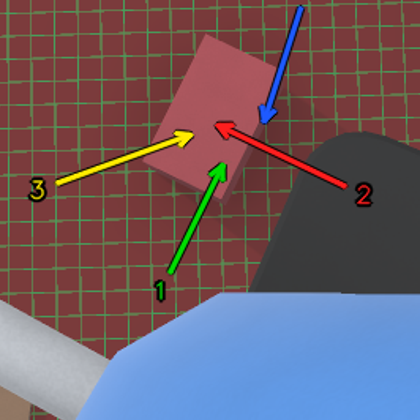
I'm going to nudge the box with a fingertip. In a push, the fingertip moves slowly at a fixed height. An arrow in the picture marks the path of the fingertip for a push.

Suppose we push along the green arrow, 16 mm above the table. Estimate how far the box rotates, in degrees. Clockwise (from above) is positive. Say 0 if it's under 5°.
-13
